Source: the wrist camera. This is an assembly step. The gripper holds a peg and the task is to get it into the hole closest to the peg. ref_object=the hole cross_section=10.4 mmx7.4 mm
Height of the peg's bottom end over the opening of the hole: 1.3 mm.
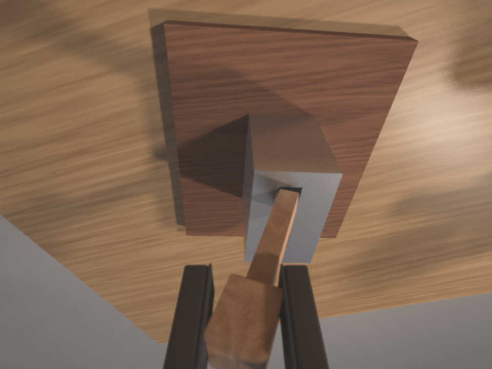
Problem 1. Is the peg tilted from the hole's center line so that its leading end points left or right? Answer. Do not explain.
Right
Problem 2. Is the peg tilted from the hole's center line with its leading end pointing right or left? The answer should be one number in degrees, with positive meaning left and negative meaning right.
-20
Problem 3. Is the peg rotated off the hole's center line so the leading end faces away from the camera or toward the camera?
Away
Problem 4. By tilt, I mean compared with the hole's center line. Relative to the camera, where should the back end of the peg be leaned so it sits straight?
Away from the camera
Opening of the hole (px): [287, 199]
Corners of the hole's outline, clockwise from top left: [279, 187], [300, 188], [295, 210], [274, 209]
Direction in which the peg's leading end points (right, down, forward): [0.32, -0.58, 0.75]
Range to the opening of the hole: 9.9 cm
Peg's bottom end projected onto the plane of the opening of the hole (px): [287, 198]
